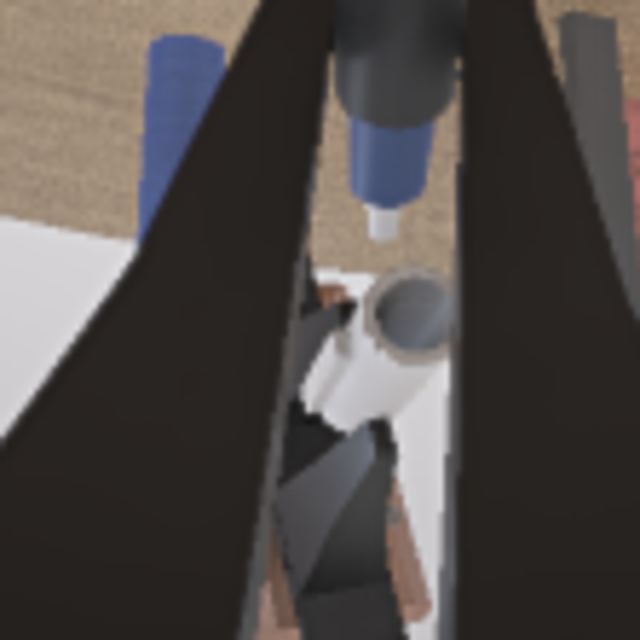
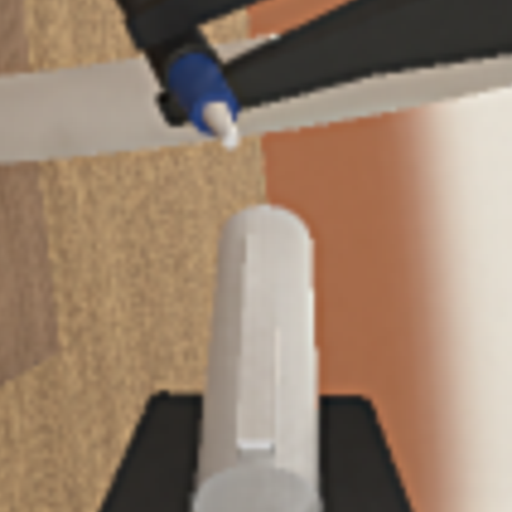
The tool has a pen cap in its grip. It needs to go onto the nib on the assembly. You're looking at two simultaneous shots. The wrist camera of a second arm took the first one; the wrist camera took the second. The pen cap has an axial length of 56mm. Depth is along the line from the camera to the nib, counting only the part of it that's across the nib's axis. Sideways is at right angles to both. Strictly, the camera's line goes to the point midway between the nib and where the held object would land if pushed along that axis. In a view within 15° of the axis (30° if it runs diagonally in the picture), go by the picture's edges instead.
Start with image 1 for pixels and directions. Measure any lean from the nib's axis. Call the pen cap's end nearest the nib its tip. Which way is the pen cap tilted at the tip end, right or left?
Right
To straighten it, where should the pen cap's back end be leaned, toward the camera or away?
It should be leaned toward the camera.
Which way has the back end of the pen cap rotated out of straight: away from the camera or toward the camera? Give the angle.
Away from the camera, 17°
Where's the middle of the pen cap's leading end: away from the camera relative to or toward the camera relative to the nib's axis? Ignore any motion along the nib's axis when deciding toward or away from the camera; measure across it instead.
away
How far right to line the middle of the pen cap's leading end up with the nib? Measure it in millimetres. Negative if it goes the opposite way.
-5.2
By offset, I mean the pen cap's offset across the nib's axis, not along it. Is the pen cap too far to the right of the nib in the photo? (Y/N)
Y
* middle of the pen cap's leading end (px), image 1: (416, 314)
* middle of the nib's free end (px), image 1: (382, 232)
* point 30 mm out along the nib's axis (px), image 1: (372, 358)
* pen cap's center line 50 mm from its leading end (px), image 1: (363, 388)
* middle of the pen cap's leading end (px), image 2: (264, 244)
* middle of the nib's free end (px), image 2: (231, 140)
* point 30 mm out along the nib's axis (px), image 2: (289, 235)
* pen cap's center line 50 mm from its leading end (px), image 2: (258, 473)
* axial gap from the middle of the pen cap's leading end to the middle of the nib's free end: 22.9 mm
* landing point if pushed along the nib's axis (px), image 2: (223, 172)
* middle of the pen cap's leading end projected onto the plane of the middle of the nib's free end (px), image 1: (428, 213)
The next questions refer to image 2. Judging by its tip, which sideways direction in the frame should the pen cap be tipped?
Left
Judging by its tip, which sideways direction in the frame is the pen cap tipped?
Right
